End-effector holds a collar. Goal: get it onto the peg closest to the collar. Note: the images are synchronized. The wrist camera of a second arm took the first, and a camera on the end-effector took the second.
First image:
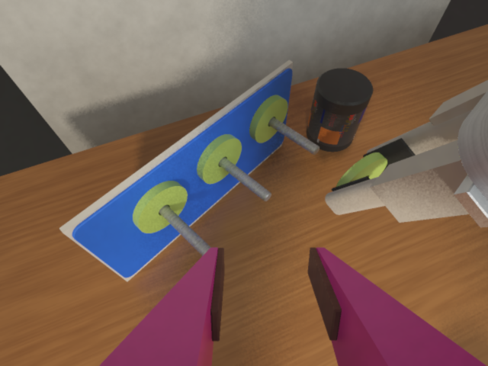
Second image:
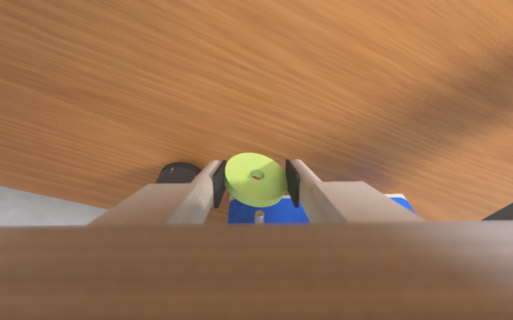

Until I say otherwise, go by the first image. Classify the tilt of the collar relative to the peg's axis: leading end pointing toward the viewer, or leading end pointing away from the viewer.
away
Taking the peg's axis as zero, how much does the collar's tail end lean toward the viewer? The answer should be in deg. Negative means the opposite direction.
+11
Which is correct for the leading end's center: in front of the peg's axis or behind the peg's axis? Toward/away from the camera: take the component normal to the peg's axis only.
behind
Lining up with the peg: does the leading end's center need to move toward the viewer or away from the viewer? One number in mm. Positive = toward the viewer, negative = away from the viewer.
+2.2
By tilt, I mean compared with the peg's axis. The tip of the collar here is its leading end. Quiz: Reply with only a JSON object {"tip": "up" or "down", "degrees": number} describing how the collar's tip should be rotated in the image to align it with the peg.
{"tip": "down", "degrees": 11}
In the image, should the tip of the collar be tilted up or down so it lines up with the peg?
down
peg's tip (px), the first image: [317, 151]
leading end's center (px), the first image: [357, 173]
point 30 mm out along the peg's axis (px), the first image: [347, 170]
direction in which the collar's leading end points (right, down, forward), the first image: [-0.51, -0.71, 0.49]
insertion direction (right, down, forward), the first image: [-0.72, -0.58, 0.38]
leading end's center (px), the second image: [254, 181]
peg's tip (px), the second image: [259, 213]
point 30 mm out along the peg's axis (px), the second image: [259, 188]
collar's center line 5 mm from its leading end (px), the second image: [256, 176]
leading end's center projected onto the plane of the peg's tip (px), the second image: [255, 213]
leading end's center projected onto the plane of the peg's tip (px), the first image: [319, 148]
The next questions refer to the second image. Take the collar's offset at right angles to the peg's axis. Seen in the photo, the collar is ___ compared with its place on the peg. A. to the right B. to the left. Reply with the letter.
B
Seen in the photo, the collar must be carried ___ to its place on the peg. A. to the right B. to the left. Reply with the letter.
A
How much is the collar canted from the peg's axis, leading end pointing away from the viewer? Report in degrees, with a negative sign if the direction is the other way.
+1
